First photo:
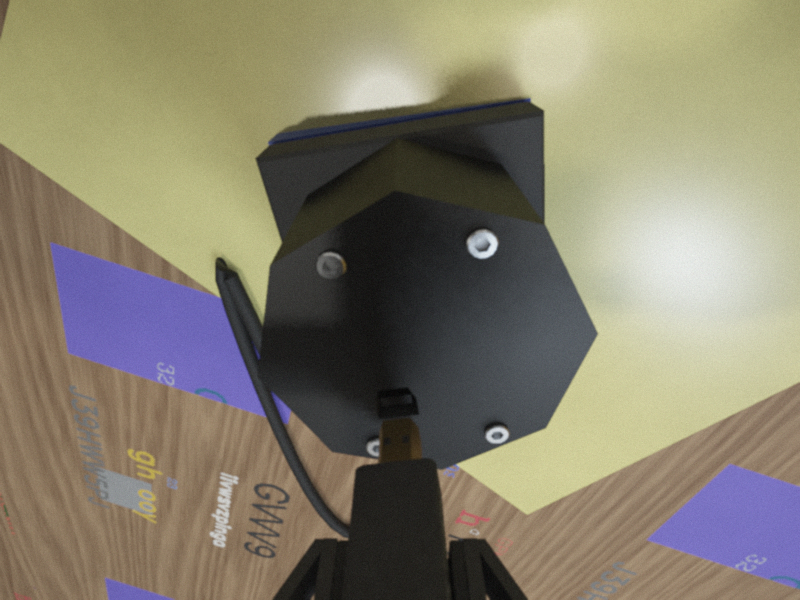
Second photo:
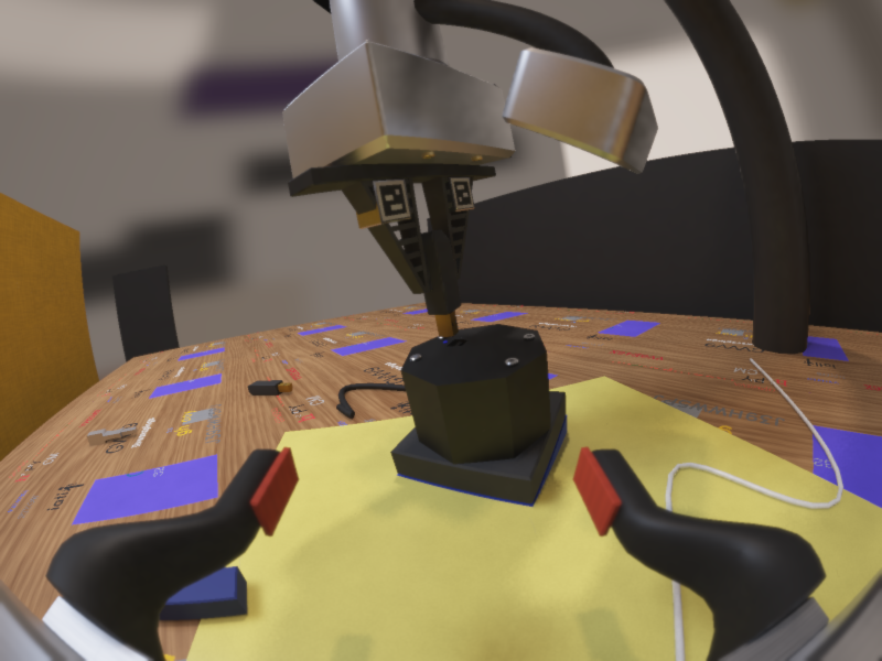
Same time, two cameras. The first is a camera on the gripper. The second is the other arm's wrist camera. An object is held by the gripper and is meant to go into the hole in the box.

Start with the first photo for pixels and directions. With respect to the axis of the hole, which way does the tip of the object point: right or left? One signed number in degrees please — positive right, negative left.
0

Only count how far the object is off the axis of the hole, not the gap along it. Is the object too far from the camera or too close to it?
Too far from the camera, by 3.4 mm.

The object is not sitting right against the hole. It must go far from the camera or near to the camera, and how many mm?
Near to the camera, by 3.4 mm.

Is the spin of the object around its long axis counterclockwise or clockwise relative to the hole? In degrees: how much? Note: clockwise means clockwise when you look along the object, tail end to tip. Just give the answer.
0 degrees

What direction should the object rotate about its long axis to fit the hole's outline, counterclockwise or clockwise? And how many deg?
0 degrees

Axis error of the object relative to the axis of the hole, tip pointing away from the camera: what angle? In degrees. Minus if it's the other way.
0
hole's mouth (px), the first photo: (396, 403)
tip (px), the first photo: (399, 430)
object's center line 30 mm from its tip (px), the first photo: (399, 584)
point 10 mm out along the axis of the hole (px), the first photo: (395, 440)
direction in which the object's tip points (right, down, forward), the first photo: [0.00, -0.50, 0.86]
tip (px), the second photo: (449, 334)
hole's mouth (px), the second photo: (457, 342)
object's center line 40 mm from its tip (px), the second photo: (433, 251)
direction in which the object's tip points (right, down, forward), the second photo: [0.19, 0.94, 0.29]
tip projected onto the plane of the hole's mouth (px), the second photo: (451, 342)
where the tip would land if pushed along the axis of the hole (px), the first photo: (399, 415)
